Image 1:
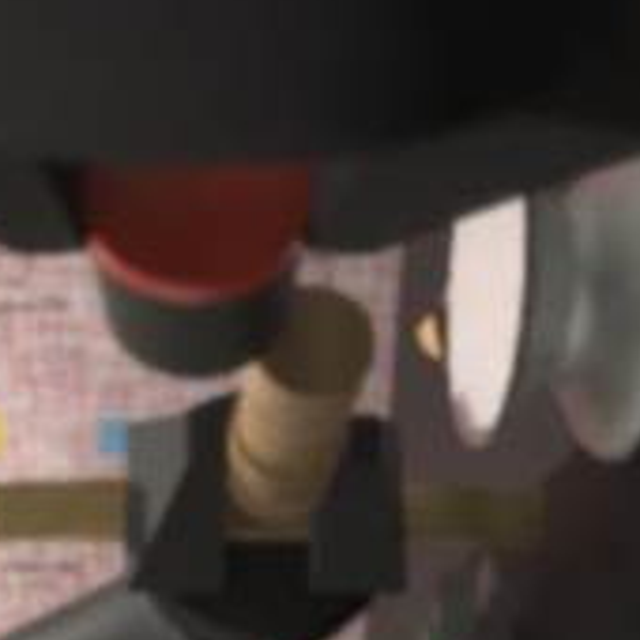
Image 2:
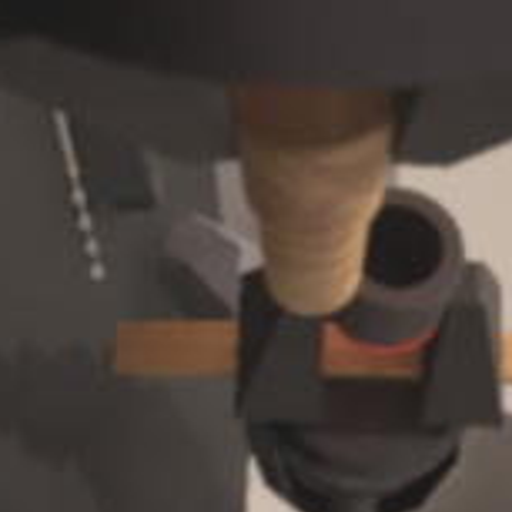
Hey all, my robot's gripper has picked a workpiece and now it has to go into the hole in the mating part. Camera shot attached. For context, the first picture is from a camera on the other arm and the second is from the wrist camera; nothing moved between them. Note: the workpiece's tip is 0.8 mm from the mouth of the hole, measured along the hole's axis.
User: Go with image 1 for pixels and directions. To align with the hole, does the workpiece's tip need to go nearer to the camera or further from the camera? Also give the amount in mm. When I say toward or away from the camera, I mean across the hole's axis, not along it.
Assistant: further, 3.2 mm

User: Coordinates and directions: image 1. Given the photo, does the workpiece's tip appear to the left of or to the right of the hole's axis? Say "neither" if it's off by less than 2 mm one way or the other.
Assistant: right

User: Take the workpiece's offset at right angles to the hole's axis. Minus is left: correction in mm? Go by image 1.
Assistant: -13.8 mm
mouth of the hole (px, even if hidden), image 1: (196, 295)
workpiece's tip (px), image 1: (313, 339)
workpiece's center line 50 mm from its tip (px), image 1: (279, 464)
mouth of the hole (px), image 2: (397, 245)
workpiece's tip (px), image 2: (311, 270)
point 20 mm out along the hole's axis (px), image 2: (410, 190)
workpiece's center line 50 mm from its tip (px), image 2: (313, 104)
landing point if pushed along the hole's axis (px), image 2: (311, 272)
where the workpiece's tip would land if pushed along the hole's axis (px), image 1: (314, 336)

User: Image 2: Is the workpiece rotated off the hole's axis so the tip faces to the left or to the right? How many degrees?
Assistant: 0°

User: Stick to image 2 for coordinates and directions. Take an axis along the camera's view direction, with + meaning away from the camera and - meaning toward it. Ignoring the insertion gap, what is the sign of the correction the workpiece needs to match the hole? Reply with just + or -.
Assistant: +

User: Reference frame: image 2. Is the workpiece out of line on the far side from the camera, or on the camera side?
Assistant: On the camera side, 6.5 mm.
